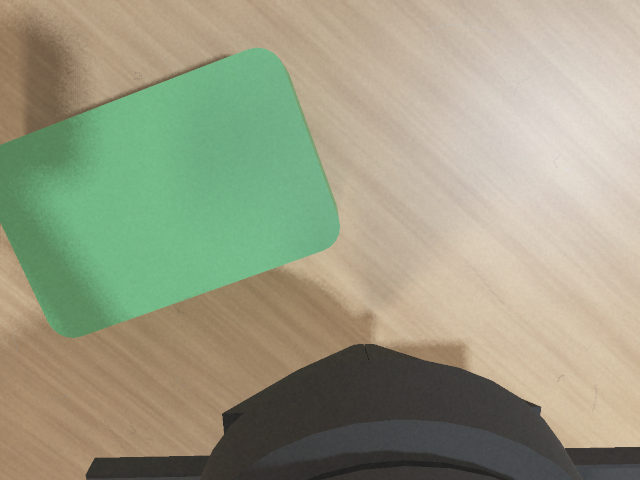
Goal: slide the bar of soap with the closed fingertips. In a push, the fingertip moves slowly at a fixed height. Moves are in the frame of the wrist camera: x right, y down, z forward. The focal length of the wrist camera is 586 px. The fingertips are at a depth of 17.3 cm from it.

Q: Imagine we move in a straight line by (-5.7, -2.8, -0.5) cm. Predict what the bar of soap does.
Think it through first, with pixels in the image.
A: The push goes from (363, 360) to (165, 265).
In the image, it goes mostly left.
The center of mass is at (172, 194).
The push's line passes below the center of mass.
Pushing left, below the center of mass, turns it clockwise.
Answer: It slides, and turns clockwise by about 20° (seen from above).
